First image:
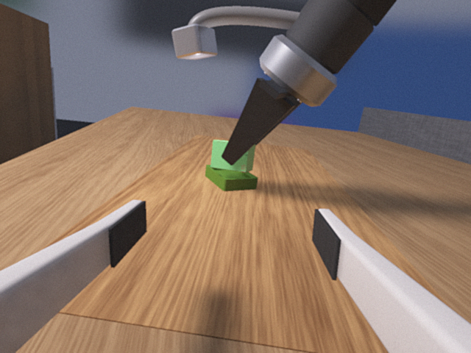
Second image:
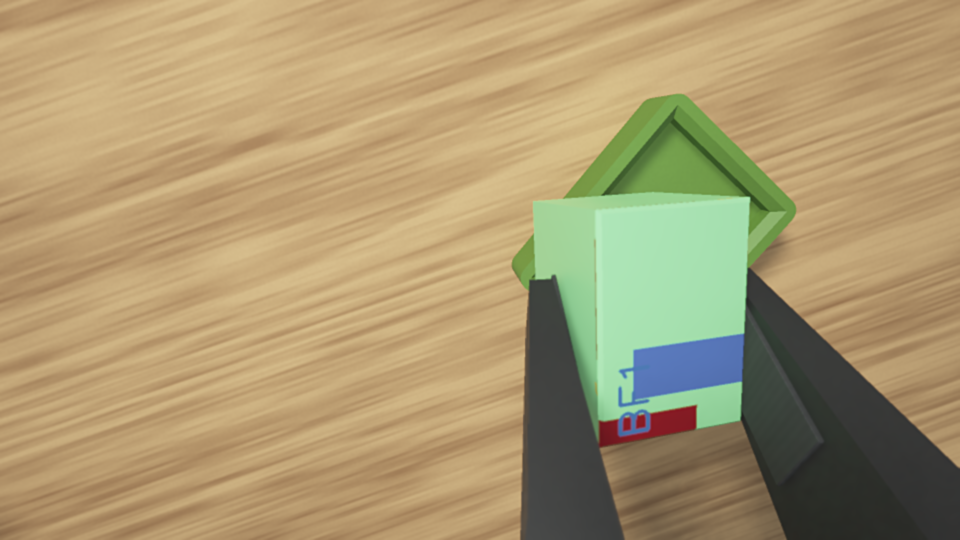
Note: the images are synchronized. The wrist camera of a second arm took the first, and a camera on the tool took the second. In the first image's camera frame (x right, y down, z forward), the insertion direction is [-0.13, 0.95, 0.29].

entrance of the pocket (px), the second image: (659, 244)
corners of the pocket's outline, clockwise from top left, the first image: (210, 165), (234, 165), (253, 177), (227, 178)
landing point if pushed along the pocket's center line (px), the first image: (231, 176)
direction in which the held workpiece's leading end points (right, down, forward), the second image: [-0.23, -0.17, 0.96]
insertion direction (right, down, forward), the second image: [-0.10, -0.25, 0.96]

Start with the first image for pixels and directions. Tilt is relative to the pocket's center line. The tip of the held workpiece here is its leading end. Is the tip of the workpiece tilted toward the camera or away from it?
toward

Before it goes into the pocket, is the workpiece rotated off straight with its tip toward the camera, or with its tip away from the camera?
It's rotated with its tip toward the camera.
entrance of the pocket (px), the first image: (231, 171)
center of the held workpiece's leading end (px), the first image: (231, 169)
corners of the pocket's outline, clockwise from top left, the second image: (677, 117), (775, 213), (643, 357), (542, 277)
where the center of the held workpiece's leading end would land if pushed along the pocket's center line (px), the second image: (583, 277)
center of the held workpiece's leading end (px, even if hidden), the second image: (594, 287)
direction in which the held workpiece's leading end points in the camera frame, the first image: [-0.11, 0.98, 0.14]

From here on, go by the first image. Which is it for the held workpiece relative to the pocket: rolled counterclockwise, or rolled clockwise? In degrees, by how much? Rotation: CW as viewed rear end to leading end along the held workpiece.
counterclockwise, 42°
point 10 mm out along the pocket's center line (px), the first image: (232, 163)
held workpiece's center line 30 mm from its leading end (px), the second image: (676, 325)

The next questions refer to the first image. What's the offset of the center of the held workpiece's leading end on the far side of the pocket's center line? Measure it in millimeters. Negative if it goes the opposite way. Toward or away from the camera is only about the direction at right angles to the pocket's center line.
-19.7
